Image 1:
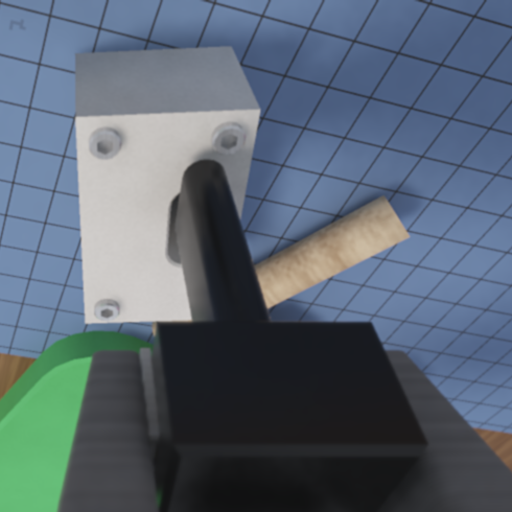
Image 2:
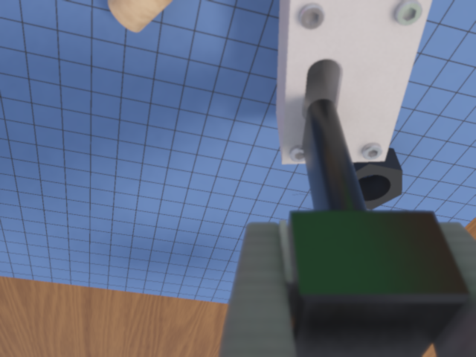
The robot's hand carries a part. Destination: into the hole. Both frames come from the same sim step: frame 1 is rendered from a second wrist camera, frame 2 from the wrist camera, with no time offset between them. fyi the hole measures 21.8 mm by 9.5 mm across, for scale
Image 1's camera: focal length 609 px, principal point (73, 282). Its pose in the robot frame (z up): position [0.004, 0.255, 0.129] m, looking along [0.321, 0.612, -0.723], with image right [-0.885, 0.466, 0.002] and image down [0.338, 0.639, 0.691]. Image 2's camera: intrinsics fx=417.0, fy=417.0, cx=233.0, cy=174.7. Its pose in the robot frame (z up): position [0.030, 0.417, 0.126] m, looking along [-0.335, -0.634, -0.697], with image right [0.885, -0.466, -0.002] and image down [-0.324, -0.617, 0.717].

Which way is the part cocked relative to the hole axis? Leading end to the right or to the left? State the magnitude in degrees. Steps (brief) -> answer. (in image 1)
Leading end at (198, 198)
50 mm back along its center line: (247, 402)
If it were straight, that would be at (249, 398)
The difference has a component of 2.5 px to the left
At about 6.91 px/mm, that's 2.5 / 6.91 = 0.4 mm
Its rear end leans asin(0.4 / 50) = 0° that way
So: 0 deg

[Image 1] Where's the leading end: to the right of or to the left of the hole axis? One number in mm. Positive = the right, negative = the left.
3.0

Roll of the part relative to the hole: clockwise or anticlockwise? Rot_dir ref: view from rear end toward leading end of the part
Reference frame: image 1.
Clockwise

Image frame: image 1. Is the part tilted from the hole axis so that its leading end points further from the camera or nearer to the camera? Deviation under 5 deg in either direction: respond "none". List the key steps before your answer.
If it were straight, the part would be seen about 38° from end-on
It's seen about 38° from end-on
Its rear end leans 38 - 38 = 0°
So: none

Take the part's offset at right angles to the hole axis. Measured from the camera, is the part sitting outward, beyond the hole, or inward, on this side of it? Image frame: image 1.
Inward

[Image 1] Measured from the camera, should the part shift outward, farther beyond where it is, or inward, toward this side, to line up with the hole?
Outward
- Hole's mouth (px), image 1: (190, 230)
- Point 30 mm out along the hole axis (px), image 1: (213, 331)
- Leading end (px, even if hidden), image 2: (318, 125)
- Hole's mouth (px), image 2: (321, 93)
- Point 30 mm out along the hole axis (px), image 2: (339, 164)
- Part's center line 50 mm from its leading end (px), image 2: (350, 264)
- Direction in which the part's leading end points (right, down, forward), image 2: [0.00, -0.70, 0.71]
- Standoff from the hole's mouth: 2.2 mm
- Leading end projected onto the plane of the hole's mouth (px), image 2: (317, 120)
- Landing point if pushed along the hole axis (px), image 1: (196, 192)
